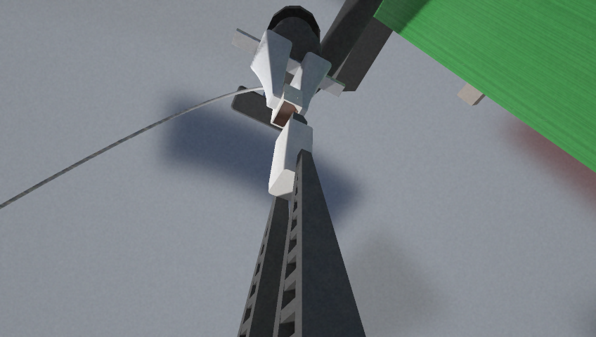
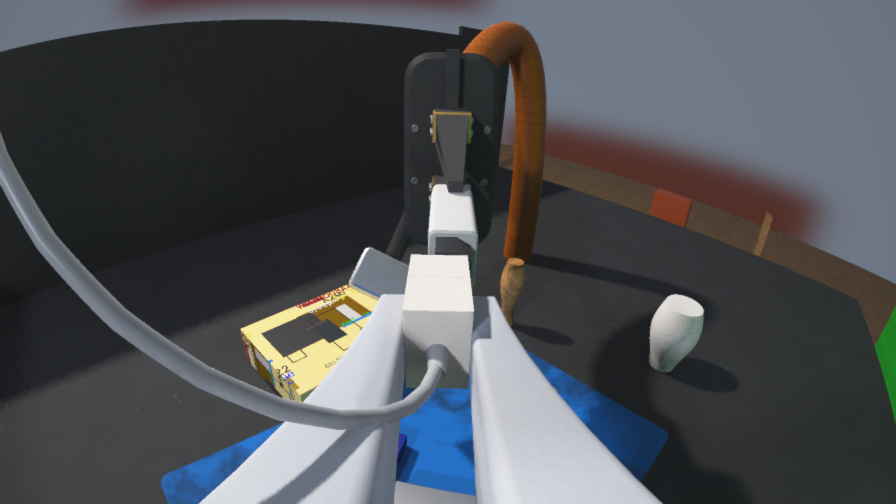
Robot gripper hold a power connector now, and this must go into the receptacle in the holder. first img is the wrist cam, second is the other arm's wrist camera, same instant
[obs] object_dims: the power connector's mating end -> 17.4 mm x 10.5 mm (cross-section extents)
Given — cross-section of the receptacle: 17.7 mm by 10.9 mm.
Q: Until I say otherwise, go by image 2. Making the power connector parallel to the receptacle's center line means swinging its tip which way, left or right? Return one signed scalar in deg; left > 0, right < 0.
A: 0
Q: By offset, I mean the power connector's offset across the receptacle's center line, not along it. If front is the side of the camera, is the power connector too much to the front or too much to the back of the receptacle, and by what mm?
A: Too much to the back, 6 mm.
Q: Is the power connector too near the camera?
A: No
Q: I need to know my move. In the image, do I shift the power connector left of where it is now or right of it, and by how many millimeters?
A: Left of it, 4 mm
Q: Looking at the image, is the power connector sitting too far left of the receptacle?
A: No
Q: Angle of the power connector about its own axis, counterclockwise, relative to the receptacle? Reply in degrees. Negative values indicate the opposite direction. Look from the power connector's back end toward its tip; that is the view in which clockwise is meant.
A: 0
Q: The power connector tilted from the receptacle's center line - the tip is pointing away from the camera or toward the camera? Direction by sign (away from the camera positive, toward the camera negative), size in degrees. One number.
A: +5
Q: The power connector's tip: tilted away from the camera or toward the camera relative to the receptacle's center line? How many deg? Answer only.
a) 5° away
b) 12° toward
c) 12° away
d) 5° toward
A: a
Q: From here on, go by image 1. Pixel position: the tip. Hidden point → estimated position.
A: (294, 125)
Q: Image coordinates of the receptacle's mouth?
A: (286, 115)
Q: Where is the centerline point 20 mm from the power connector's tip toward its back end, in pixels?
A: (292, 146)
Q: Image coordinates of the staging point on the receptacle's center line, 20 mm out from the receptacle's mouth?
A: (284, 132)
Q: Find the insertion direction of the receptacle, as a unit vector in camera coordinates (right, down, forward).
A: [0.01, -0.64, 0.77]
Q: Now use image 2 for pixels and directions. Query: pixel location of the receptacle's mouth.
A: (438, 291)
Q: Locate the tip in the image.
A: (452, 278)
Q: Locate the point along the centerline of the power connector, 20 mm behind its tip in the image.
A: (451, 244)
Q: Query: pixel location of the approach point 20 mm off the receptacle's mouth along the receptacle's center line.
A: (439, 256)
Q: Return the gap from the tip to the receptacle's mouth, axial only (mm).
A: 17
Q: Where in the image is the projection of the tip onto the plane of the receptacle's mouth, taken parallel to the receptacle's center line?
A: (453, 311)
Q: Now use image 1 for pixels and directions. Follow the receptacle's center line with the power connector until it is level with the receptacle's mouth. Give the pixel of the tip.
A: (295, 111)
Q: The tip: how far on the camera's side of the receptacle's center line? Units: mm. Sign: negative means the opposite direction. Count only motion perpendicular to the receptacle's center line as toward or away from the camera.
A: +4
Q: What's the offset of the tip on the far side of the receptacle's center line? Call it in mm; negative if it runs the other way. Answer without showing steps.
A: -4
